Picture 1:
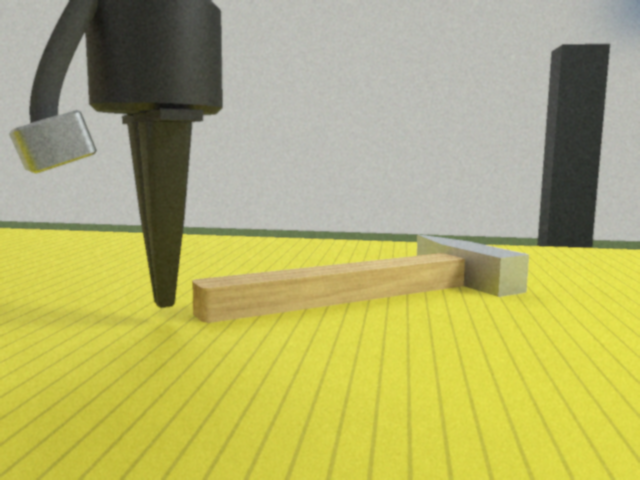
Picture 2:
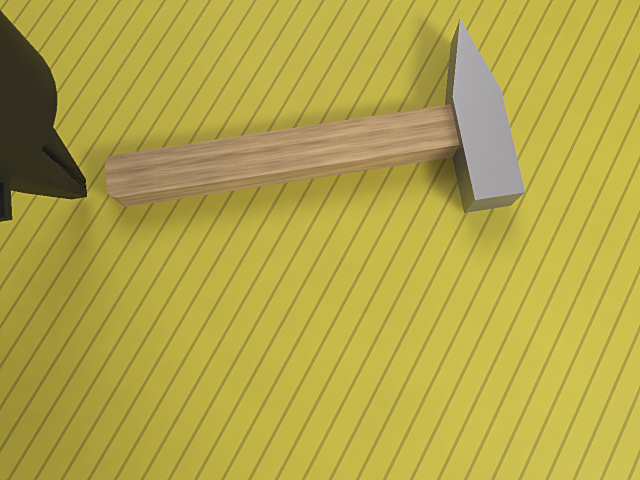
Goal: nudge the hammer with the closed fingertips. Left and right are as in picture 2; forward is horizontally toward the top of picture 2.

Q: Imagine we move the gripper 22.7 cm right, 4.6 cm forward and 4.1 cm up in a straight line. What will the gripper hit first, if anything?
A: The hammer
